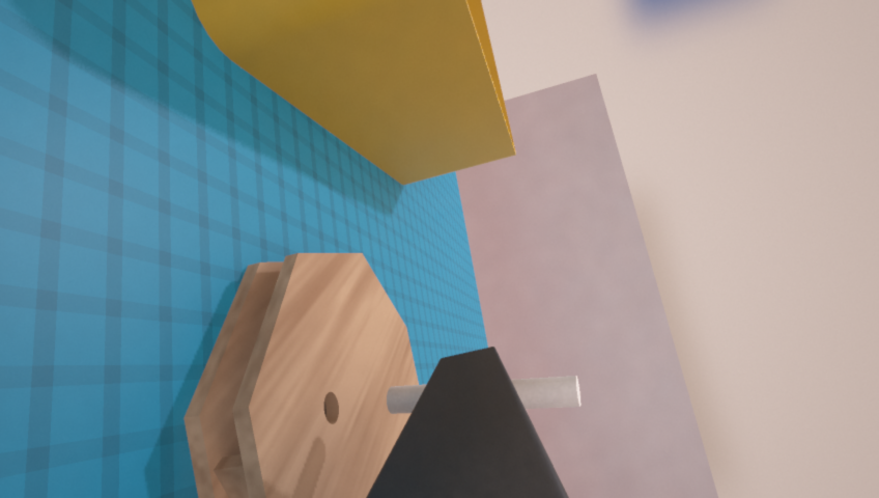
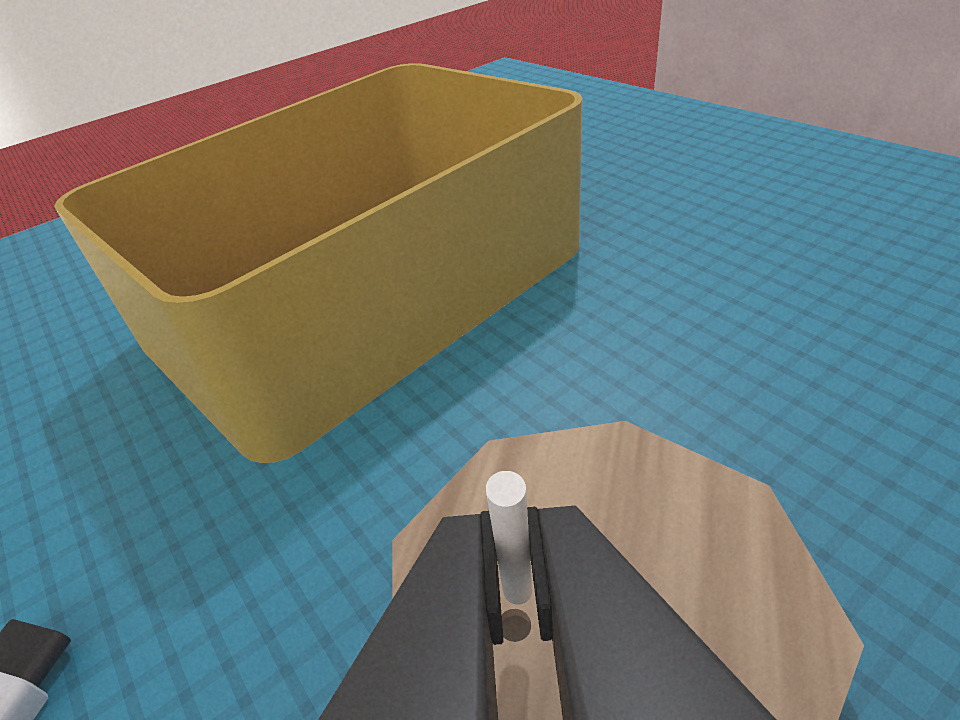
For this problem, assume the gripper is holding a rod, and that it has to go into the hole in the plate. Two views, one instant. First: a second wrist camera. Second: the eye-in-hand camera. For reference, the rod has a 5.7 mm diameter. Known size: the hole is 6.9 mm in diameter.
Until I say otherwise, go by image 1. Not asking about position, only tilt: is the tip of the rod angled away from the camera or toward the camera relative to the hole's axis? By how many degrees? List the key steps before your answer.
If it were straight, the rod would be seen about 69° from end-on
It's seen about 64° from end-on
Its tail end leans 69 - 64 = 5° toward the camera, so its tip points away from the camera
Answer: away, 5°

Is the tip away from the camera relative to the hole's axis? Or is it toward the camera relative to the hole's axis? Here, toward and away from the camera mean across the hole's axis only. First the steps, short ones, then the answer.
Image 1: tip at (392, 400), hole at (331, 407)
Image 2: tip at (517, 589), hole at (514, 624)
Let g be the gap along the axis, d the offset away from image 1's camera, and s the offset downward in image 1
s ≈ 0.5 mm
In image 1 it looks 13.0 mm out along the axis: 0.88 g + 0.47 d = 13.0
In image 2 it looks 1.4 mm across the axis (right is positive): 0.83 d + 0.56 s = 1.4
Solving: g = 14.1 mm, d = 1.3 mm
Answer: away

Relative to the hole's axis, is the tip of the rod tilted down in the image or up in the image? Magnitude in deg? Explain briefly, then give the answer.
Tip at (392, 400)
30 mm back along its center line: (528, 393)
If it were straight, that would be at (528, 377)
The difference has a component of 15.7 px down in the image
At about 5.18 px/mm, that's 15.7 / 5.18 = 3.0 mm
Its tail end leans asin(3.0 / 30) = 6° that way, so its tip points up in the image
Answer: up, 6°
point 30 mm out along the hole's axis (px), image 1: (461, 386)
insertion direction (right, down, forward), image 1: [-0.95, 0.22, 0.22]
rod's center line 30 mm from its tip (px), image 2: (509, 518)
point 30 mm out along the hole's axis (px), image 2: (505, 547)
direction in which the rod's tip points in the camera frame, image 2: [0.12, 0.65, 0.75]
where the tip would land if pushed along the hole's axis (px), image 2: (521, 622)
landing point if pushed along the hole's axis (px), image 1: (334, 409)

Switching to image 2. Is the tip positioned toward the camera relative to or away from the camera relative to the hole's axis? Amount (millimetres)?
away, 0.4 mm

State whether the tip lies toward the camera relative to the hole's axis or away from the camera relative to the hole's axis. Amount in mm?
away, 0.4 mm
